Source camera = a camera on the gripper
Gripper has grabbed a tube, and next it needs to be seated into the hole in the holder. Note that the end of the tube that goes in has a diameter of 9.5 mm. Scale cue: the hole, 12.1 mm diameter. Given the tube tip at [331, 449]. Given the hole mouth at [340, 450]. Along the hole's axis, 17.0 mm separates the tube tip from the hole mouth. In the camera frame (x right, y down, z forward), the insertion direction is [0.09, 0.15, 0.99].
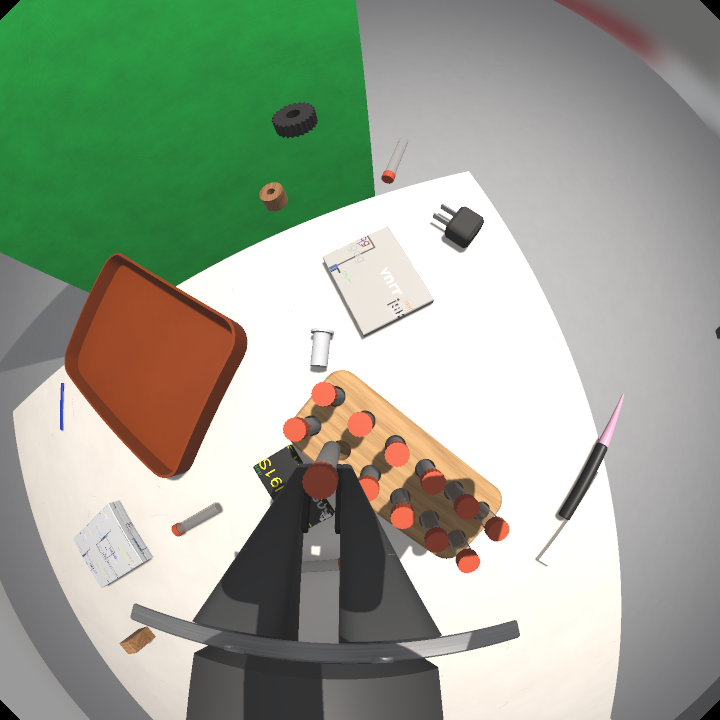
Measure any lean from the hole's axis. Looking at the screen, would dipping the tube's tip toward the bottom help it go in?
Yes
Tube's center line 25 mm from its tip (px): [328, 459]

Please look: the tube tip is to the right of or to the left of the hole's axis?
Left

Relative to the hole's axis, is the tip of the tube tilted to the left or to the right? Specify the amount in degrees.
6° left

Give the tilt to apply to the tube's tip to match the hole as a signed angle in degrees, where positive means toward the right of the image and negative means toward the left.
+6°

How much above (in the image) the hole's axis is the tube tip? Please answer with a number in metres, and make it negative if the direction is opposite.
0.0031

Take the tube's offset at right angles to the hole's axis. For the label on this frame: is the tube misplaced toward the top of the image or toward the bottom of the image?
Top
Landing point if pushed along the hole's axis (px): [337, 445]
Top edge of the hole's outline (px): [340, 440]
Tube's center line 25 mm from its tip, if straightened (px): [321, 456]
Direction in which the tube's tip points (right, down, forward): [-0.02, 0.10, 0.99]
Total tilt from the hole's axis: 7°
